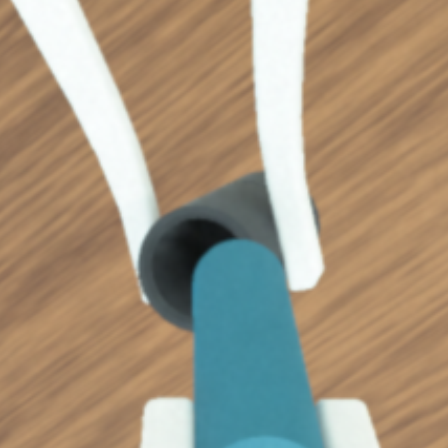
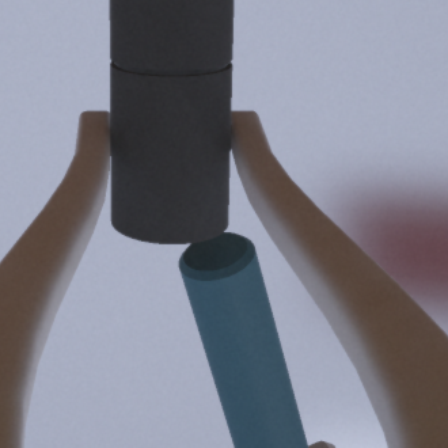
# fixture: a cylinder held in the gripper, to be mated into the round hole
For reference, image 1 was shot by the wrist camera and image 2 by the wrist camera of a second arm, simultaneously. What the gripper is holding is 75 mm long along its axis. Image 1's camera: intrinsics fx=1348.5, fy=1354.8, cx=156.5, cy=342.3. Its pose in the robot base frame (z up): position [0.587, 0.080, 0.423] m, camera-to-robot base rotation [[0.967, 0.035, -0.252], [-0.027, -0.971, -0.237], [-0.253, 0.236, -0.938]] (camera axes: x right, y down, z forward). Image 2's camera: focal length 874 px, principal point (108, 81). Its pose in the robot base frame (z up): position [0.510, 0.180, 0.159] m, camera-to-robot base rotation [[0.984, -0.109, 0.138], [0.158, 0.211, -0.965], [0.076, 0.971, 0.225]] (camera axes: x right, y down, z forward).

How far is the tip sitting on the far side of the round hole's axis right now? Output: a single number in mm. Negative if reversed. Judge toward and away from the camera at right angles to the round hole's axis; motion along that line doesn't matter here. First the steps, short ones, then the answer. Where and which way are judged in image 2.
Image 2: tip at (214, 250), round hole at (169, 221)
Image 1: tip at (239, 282), round hole at (198, 269)
Let g be the gap along the axis, d the offset away from image 2's camera, and s the offset to the right in image 2
s ≈ 8.1 mm
In image 2 it looks 5.1 mm out along the axis: 0.93 g - 0.37 d + 0.01 s = 5.1
In image 1 it looks 5.0 mm across the axis (down is positive): 0.95 d + 0.32 s = 5.0
Solving: g = 6.4 mm, d = 2.5 mm
Final answer: 2.5
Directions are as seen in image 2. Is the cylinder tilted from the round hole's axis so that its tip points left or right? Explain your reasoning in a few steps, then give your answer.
Tip at (214, 250)
30 mm back along its center line: (252, 381)
If it were straight, that would be at (211, 401)
The difference has a component of 41.6 px right
At about 5.38 px/mm, that's 41.6 / 5.38 = 7.7 mm
Its rear end leans asin(7.7 / 30) = 15° that way, so its tip points left
Final answer: Left
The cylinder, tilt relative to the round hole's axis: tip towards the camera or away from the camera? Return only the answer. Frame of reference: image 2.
Towards
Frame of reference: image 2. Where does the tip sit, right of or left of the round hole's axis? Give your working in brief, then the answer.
Tip at (214, 250), round hole at (169, 221)
Gap along the axis ≈ 6.4 mm
Pushed straight in, it lands at (215, 217)
Its miss has a component of 46.1 px right
Scale that way ≈ 5.73 px/mm
Offset = 46.1 / 5.73 = 8.0 mm
Final answer: Right
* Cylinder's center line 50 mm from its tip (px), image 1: (253, 409)
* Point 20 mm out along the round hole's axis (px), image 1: (157, 296)
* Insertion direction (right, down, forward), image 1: [0.32, -0.24, 0.92]
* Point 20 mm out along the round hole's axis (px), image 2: (168, 325)
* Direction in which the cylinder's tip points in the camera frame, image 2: [-0.28, -0.89, -0.35]
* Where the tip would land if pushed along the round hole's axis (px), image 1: (249, 274)
